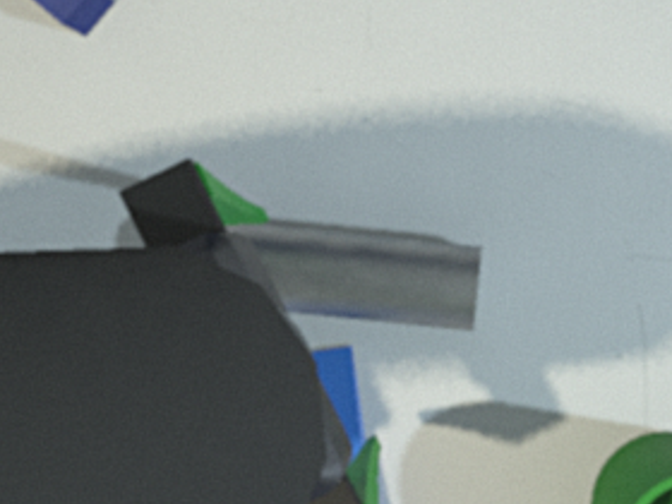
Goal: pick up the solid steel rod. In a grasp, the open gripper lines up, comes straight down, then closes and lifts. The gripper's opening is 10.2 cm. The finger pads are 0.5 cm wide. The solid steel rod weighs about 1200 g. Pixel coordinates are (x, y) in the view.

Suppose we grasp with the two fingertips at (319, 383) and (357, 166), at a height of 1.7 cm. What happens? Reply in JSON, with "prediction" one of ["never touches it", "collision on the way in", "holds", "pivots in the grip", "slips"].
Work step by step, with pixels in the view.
Way in: clear.
The fingers overlap it by 2.2 cm from their tips.
Width at the pads: 3.9 cm
Once gripped, the pads press on it head-on.
Weight: about 1200 g
Center of mass: (344, 275), 0.3 cm horizontally from the middle of where it's gripped
The pads can hold that.
Answer: {"prediction": "holds"}
